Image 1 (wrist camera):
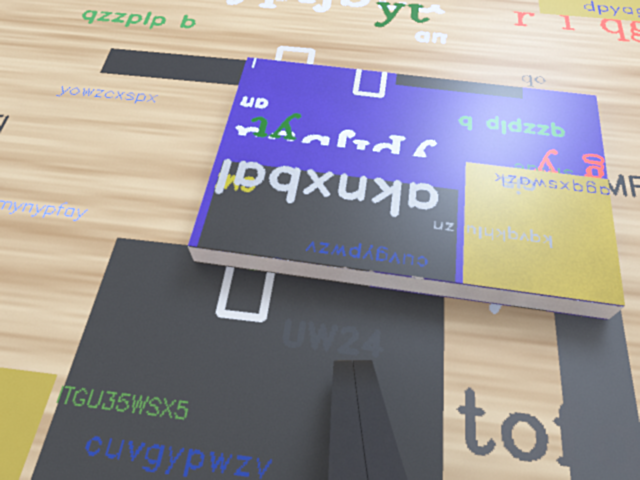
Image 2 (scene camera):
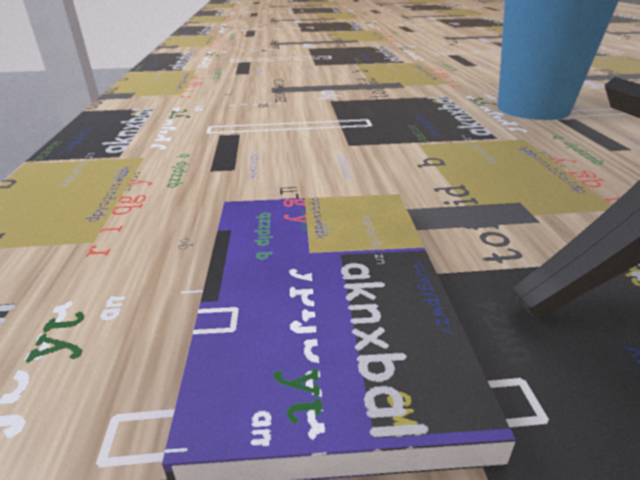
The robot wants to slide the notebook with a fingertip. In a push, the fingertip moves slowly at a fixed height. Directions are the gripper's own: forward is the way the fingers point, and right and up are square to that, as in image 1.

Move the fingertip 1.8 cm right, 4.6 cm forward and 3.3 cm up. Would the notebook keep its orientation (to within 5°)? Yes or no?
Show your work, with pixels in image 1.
The push goes from (352, 369) to (396, 200).
In image 1, it goes mostly up.
The center of mass is at (407, 173).
The push's line passes through the center of mass.
Pushing up, through the center of mass, slides it with almost no turn.
Answer: Yes
